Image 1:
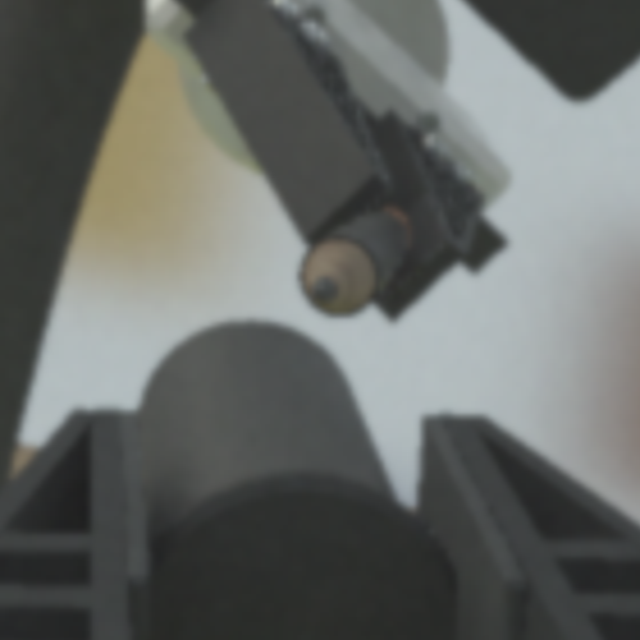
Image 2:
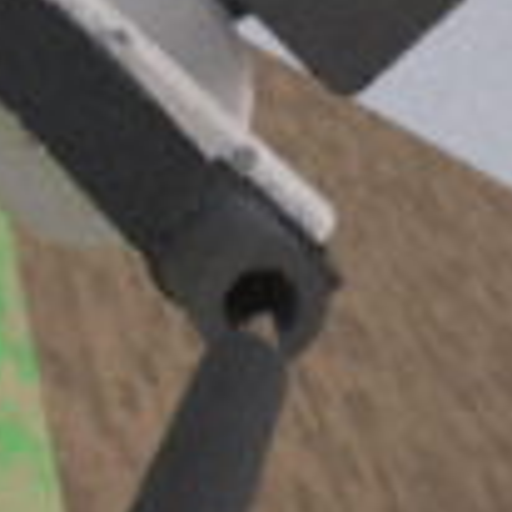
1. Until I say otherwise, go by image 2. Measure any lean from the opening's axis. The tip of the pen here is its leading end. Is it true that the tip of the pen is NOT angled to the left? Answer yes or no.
yes
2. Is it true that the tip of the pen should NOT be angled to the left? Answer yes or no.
no
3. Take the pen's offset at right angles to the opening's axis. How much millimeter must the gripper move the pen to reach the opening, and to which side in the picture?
6.5 mm to the right
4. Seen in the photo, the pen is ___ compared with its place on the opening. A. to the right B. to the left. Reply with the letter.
B
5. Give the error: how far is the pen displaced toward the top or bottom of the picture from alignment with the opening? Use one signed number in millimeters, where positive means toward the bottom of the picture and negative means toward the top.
-7.6 mm
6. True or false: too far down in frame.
False
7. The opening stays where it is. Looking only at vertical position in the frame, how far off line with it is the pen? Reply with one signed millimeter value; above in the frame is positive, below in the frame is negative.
+7.6 mm
